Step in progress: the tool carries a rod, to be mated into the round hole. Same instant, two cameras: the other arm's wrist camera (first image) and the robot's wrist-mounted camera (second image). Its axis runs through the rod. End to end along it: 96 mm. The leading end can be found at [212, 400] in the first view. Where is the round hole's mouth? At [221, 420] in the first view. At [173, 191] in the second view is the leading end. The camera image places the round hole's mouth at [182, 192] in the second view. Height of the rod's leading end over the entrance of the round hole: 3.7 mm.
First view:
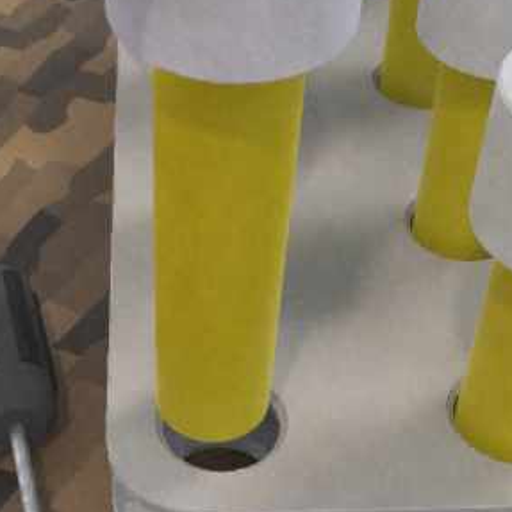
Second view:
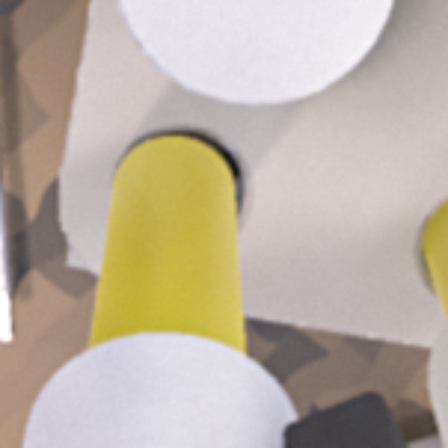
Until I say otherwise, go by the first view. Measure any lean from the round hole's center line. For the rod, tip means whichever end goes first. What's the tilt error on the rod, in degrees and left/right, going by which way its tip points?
2° left
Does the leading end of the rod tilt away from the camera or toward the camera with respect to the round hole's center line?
away
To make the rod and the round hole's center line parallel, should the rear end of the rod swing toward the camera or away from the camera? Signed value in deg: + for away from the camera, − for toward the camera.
2
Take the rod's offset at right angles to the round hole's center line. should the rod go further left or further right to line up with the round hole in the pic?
further right
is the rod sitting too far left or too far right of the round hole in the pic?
too far left
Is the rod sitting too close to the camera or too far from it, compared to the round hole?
Too far
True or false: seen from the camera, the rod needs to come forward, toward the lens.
True
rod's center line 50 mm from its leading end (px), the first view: [224, 164]
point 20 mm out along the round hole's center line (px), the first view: [222, 338]
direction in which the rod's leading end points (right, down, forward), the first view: [-0.03, 0.61, 0.79]
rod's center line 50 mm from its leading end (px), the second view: [167, 347]
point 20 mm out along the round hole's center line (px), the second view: [178, 240]
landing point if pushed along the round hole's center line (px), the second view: [174, 183]
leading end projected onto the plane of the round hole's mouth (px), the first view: [212, 414]
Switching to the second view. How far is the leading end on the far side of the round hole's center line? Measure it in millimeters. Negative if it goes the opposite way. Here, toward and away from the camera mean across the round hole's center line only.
-1.5
